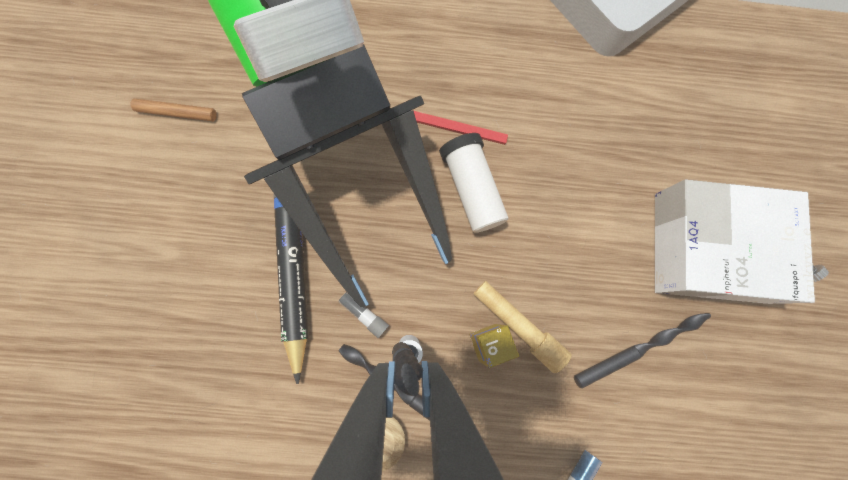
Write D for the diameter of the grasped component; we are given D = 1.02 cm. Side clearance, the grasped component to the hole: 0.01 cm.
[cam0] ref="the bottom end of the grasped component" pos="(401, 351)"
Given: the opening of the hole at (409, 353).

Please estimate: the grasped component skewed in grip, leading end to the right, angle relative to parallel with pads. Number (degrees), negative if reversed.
-2

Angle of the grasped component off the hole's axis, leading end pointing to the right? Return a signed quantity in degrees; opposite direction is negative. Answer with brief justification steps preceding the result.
Leading end at (401, 351)
50 mm back along its center line: (404, 359)
If it were straight, that would be at (399, 361)
The difference has a component of 4.5 px to the right
At about 2.25 px/mm, that's 4.5 / 2.25 = 2.0 mm
Its rear end leans asin(2.0 / 50) = 2° that way, so its leading end points to the left
=> -2

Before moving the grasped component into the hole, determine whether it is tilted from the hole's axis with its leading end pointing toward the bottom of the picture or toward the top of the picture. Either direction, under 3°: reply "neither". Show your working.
Leading end at (401, 351)
50 mm back along its center line: (404, 359)
If it were straight, that would be at (399, 361)
The difference has a component of 1.2 px toward the top of the picture
At about 2.32 px/mm, that's 1.2 / 2.32 = 0.5 mm
Its rear end leans asin(0.5 / 50) = 1° that way, so its leading end points toward the bottom of the picture
=> neither

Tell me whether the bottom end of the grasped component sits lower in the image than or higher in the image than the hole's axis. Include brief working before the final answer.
Leading end at (401, 351), hole at (409, 353)
Gap along the axis ≈ 9.4 mm
Pushed straight in, it lands at (401, 349)
Its miss has a component of 3.9 px toward the top of the picture
Scale that way ≈ 1.77 px/mm
Offset = 3.9 / 1.77 = 2.2 mm
=> Higher
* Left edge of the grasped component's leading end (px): (393, 351)
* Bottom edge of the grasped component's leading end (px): (401, 358)
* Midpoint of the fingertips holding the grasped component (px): (408, 370)
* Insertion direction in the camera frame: [-0.05, 0.17, 0.98]
